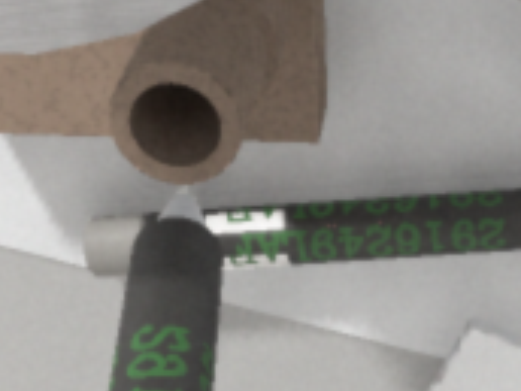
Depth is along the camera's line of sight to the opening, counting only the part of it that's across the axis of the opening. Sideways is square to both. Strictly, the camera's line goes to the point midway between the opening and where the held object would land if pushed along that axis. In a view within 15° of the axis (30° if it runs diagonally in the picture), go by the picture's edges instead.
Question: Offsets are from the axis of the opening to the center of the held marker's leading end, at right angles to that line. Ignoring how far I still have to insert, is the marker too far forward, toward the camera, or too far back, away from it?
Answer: It's too far back.
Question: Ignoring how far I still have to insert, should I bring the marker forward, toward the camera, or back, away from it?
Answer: I should bring it forward.
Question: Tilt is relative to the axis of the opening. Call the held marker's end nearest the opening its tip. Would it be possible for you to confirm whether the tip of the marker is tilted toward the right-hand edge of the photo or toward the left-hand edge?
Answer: It is tilted toward the left-hand edge.
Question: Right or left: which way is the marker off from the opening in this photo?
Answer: It's off to the right.
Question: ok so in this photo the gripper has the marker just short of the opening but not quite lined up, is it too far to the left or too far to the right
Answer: too far to the right
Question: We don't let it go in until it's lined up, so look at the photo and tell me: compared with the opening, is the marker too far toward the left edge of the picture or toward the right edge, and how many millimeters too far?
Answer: Toward the right edge, 4.7 mm
